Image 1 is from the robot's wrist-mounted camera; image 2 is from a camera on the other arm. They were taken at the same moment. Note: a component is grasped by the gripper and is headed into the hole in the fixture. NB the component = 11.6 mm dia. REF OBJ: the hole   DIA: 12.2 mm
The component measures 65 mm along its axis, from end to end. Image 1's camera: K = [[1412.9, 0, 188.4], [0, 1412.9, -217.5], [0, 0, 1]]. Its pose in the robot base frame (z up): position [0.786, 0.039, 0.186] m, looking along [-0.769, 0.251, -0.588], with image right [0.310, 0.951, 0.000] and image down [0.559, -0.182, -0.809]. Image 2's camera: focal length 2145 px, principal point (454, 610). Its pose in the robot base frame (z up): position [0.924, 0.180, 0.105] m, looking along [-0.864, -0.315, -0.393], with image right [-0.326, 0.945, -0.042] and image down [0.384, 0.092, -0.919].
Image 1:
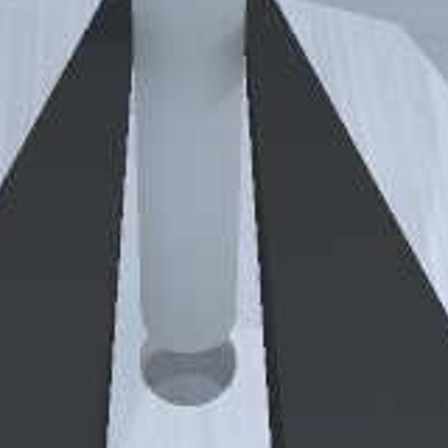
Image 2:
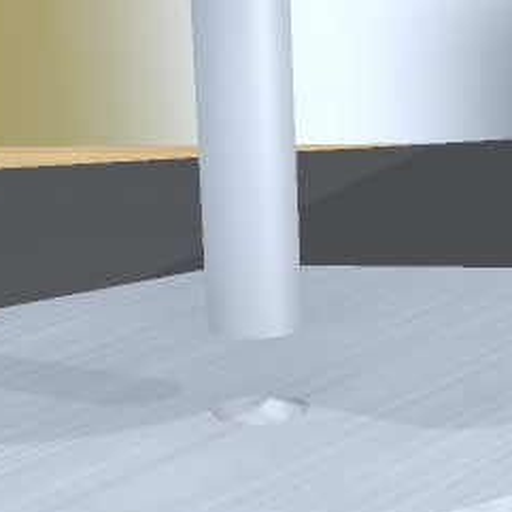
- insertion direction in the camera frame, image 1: [0.00, 0.81, 0.59]
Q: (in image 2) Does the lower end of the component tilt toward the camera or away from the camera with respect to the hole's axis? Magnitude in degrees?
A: toward, 2°
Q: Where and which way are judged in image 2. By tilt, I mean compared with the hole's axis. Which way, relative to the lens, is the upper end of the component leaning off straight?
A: Away from the lens
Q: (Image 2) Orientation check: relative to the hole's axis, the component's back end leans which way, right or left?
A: right
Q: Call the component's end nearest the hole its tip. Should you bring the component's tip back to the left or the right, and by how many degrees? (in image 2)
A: The right, 2°
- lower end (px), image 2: (255, 327)
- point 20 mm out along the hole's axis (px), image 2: (248, 252)
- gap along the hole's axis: 10.6 mm
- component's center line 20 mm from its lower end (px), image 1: (188, 198)
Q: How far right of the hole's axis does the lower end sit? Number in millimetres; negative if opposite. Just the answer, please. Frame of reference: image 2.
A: 0.1
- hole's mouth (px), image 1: (188, 360)
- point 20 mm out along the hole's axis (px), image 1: (188, 263)
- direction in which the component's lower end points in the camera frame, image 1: [0.00, 0.84, 0.55]
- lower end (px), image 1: (188, 310)
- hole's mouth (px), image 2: (261, 409)
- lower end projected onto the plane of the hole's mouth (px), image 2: (261, 409)
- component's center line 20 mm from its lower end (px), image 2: (247, 164)
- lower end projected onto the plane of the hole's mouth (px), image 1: (188, 360)
